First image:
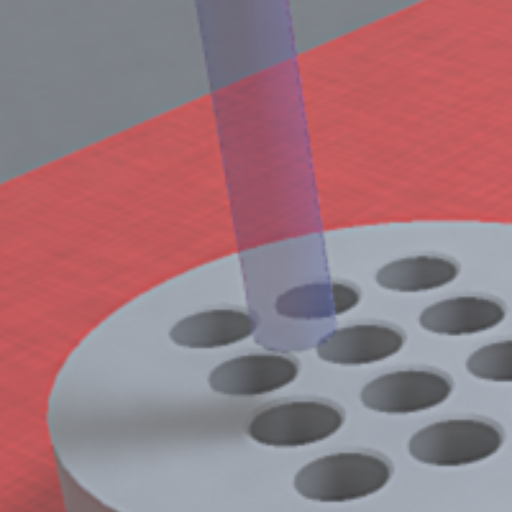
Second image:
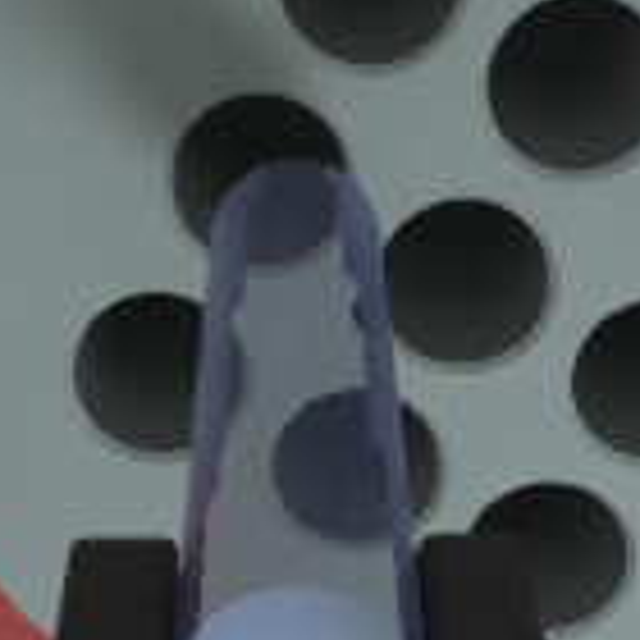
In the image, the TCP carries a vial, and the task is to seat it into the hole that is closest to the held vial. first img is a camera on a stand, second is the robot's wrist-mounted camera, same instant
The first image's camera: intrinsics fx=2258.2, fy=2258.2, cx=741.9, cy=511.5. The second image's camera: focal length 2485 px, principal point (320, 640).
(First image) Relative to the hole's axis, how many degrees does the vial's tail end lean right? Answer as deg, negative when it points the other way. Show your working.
Tip at (295, 334)
50 mm back along its center line: (257, 96)
If it were straight, that would be at (262, 97)
The difference has a component of 4.5 px left
At about 5.47 px/mm, that's 4.5 / 5.47 = 0.8 mm
Its tail end leans asin(0.8 / 50) = 1° that way, so its tip points right
Final answer: -1
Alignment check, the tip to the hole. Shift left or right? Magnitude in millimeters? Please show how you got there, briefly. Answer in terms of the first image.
Tip at (295, 334), hole at (294, 420)
Gap along the axis ≈ 17.8 mm
Pushed straight in, it lands at (306, 412)
Its miss has a component of 12.8 px right
Scale that way ≈ 5.05 px/mm
Offset = 12.8 / 5.05 = 2.5 mm
Final answer: 2.5 mm left
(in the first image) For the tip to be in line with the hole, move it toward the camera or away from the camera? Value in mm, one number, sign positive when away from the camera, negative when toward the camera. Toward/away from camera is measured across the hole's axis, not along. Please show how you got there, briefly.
The first image: tip at (295, 334), hole at (294, 420)
The second image: tip at (295, 240), hole at (260, 184)
Let g be the gap along the axis, d the offset away from the first image's camera, and s the offset to the right in the first image
s ≈ 2.5 mm
In the first image it looks 16.7 mm out along the axis: 0.87 g + 0.49 d = 16.7
In the second image it looks 5.2 mm out along the axis: 0.3 g - 0.7 d + 0.65 s = 5.2
Solving: g = 17.8 mm, d = 2.5 mm
Final answer: -2.5
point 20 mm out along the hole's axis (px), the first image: (282, 332)
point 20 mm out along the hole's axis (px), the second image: (258, 247)
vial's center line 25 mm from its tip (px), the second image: (296, 326)
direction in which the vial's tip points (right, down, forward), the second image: [-0.01, -0.45, 0.89]
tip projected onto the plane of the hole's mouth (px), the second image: (295, 183)
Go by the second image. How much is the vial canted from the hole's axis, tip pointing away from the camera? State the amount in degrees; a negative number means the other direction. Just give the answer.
1
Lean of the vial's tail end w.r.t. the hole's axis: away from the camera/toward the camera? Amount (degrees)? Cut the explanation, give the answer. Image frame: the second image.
1° toward
